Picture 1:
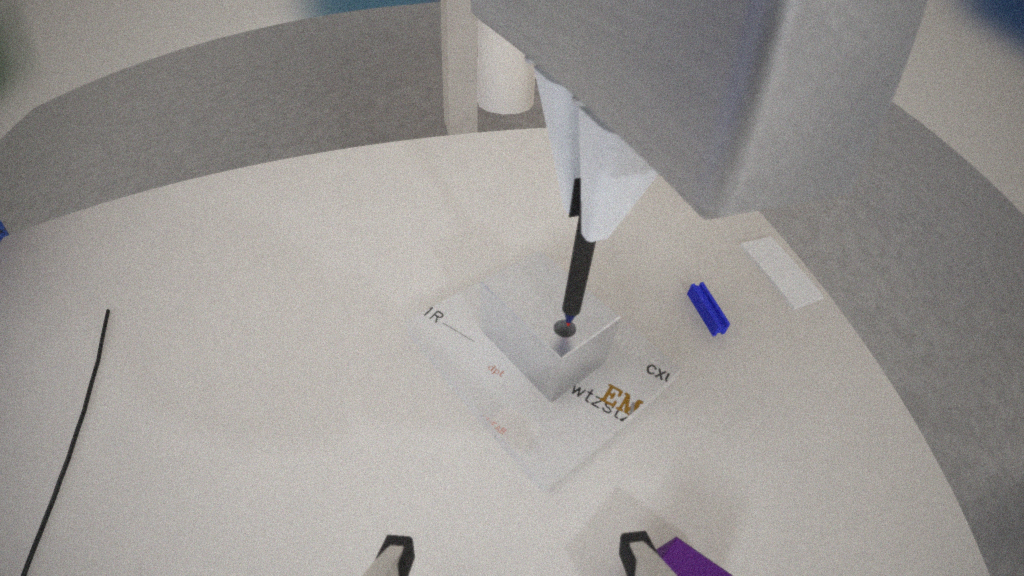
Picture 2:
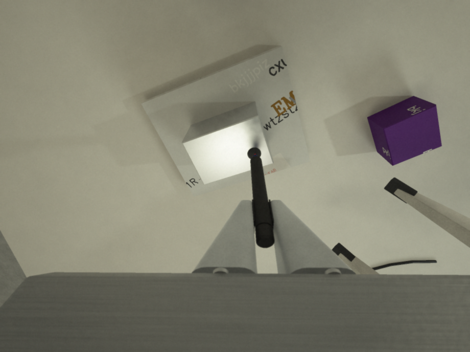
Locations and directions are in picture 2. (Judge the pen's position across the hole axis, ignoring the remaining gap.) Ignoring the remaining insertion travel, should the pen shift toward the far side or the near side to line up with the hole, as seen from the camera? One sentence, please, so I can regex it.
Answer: It should shift toward the far side.
